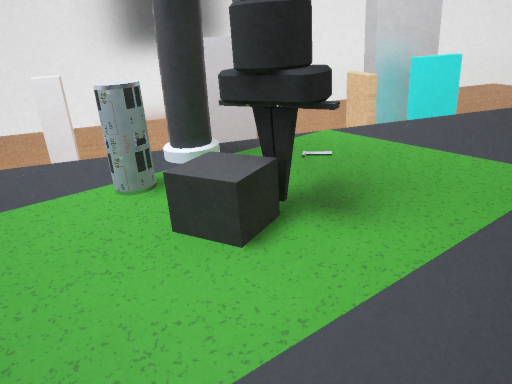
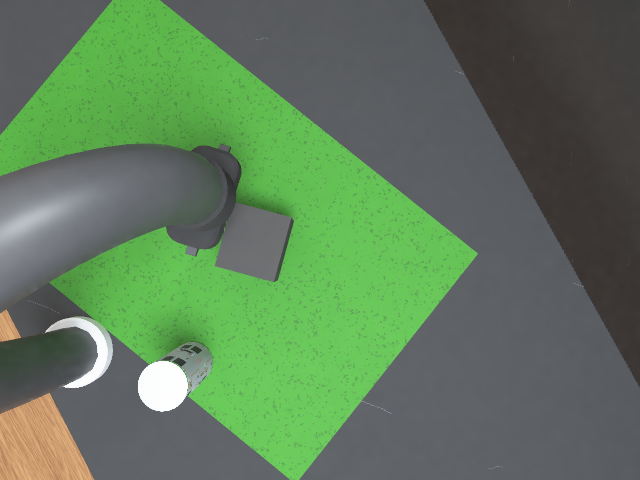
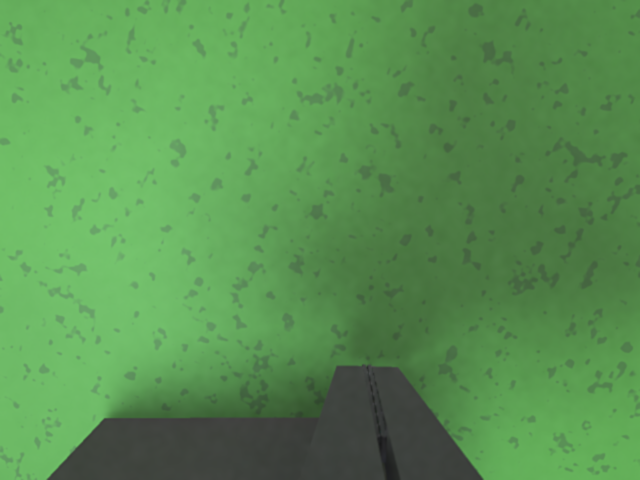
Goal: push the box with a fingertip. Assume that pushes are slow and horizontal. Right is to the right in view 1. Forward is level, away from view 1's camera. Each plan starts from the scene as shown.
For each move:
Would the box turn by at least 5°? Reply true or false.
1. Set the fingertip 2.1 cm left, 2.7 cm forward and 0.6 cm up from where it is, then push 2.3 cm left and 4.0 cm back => false
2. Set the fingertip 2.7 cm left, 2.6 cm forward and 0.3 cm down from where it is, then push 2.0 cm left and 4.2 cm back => false
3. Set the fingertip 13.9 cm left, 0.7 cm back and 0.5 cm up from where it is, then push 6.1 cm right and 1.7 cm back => false
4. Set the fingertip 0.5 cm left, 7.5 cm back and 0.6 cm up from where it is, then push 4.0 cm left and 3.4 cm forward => false
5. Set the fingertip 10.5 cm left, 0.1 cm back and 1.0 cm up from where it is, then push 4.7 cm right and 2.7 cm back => false
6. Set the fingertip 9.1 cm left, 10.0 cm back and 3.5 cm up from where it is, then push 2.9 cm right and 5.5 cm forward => false
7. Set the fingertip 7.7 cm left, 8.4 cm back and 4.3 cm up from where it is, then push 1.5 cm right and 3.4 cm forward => false
